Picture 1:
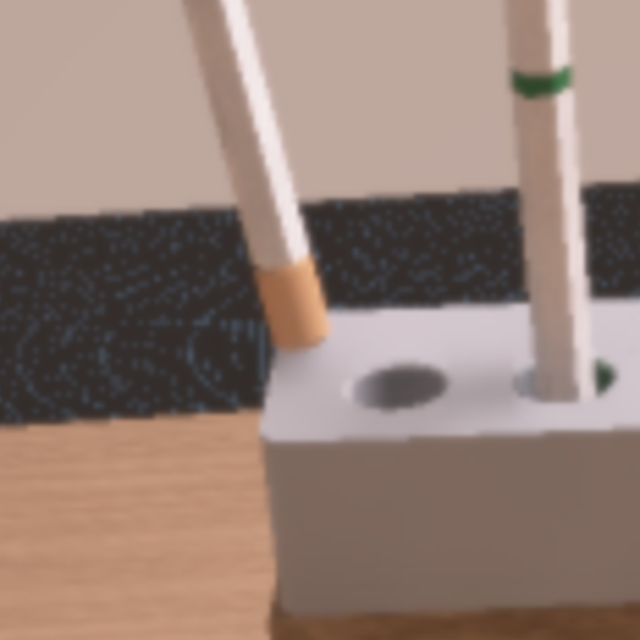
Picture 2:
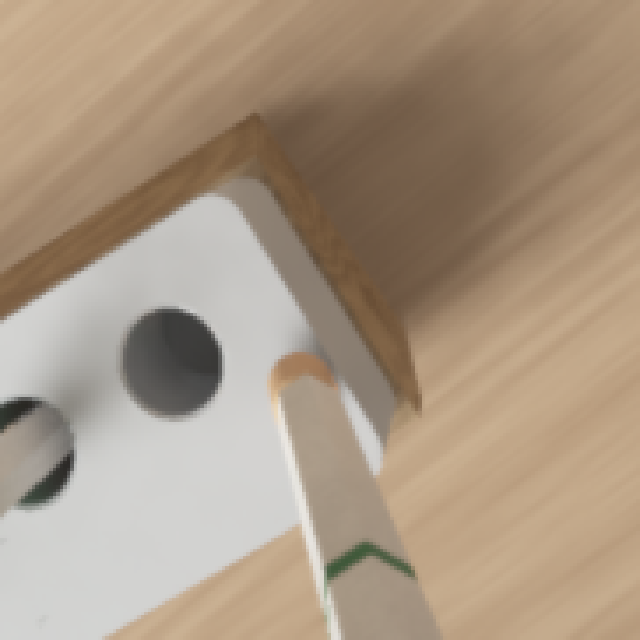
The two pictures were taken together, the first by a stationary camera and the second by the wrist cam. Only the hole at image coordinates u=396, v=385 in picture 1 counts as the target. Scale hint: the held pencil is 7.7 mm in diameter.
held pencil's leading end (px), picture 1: [304, 343]
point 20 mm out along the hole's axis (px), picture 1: [383, 248]
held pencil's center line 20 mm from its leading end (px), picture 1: [266, 203]
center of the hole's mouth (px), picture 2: [171, 362]
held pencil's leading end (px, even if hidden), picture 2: [300, 383]
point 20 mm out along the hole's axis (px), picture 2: [134, 399]
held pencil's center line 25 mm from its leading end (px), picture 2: [319, 442]
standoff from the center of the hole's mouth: 2 mm
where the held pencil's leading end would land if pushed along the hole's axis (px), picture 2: [302, 379]
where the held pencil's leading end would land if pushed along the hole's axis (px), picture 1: [305, 357]
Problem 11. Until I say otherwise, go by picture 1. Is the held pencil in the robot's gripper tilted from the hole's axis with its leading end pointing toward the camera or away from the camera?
toward
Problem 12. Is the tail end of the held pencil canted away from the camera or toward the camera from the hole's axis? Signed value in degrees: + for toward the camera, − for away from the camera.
-8
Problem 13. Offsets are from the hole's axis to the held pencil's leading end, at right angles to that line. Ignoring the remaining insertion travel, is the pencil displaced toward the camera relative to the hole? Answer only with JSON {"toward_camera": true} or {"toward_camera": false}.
{"toward_camera": false}
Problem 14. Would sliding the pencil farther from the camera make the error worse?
Yes
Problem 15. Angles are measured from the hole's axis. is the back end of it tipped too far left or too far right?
left
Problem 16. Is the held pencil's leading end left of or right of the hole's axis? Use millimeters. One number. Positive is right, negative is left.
-12
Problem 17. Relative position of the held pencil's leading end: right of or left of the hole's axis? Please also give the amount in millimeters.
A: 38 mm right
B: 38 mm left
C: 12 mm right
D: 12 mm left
D
